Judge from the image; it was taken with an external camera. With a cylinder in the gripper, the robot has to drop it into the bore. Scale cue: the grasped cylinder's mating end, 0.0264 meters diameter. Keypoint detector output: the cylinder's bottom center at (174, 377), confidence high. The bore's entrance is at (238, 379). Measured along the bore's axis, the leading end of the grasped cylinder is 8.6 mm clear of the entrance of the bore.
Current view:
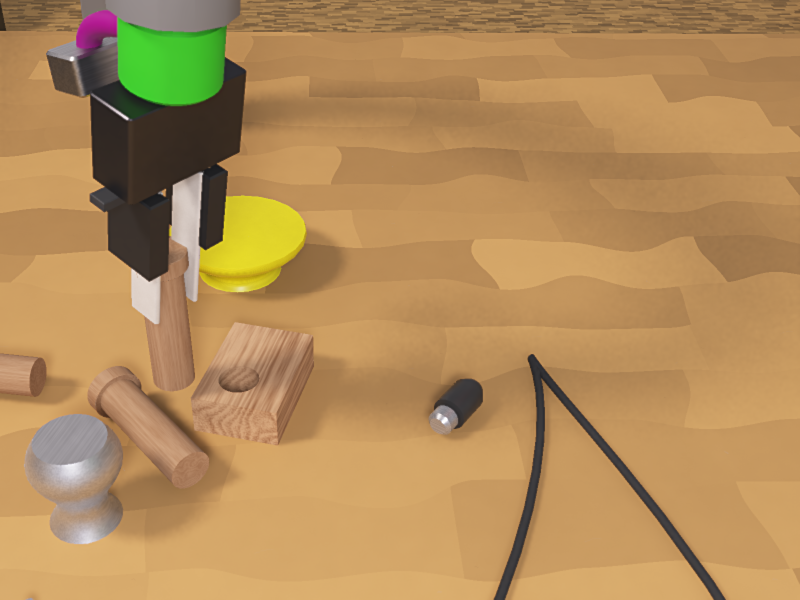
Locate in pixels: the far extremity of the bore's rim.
(237, 366)
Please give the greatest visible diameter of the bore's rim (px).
41 px
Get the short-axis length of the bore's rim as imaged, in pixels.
26 px
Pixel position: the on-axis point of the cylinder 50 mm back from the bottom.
(166, 315)
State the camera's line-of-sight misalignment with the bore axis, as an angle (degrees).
50°
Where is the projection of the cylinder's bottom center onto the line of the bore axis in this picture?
(238, 369)
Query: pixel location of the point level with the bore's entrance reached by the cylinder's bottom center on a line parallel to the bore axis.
(175, 387)
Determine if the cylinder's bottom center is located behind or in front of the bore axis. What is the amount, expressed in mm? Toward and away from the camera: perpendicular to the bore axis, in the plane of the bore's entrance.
in front, 1 mm
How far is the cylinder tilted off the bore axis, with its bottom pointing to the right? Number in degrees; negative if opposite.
0
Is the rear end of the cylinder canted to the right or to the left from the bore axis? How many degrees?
0°
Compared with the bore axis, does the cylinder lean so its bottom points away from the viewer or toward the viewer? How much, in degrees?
0°
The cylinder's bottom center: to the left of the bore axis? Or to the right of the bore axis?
left
